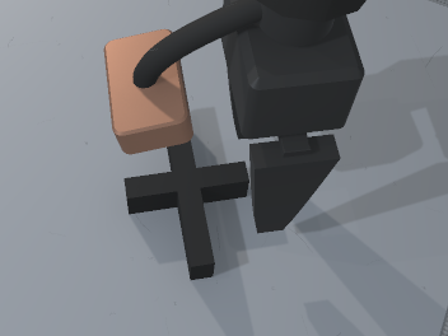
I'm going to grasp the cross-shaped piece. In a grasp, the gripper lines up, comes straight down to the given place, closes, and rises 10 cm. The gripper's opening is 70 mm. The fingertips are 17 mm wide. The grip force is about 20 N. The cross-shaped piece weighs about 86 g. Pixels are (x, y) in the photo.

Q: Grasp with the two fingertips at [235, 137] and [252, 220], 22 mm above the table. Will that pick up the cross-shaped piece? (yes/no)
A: yes
